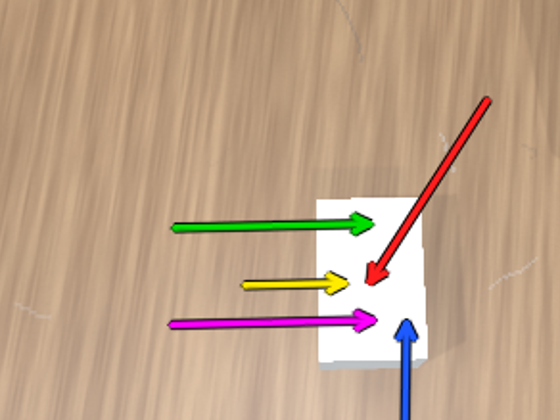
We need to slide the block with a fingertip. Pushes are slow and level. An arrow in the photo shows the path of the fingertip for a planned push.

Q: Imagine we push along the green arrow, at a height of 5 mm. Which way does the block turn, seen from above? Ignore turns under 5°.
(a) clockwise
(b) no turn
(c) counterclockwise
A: a
